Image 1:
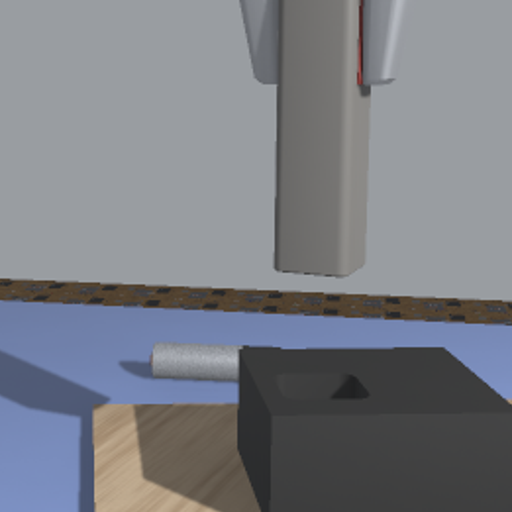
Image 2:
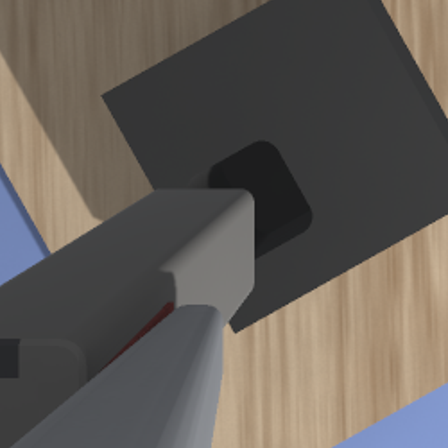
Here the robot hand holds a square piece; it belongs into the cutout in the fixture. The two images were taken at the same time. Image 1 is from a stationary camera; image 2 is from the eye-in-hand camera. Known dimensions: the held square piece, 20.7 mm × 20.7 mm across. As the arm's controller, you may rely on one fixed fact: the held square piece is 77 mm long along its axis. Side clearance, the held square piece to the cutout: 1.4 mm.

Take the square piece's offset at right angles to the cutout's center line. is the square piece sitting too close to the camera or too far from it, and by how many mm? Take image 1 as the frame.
too far from the camera, 0.7 mm
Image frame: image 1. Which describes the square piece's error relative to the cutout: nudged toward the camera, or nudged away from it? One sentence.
It's nudged away from the camera.
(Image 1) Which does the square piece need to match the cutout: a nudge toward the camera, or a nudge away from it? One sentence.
It needs a nudge toward the camera.
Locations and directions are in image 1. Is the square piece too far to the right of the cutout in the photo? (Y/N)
N
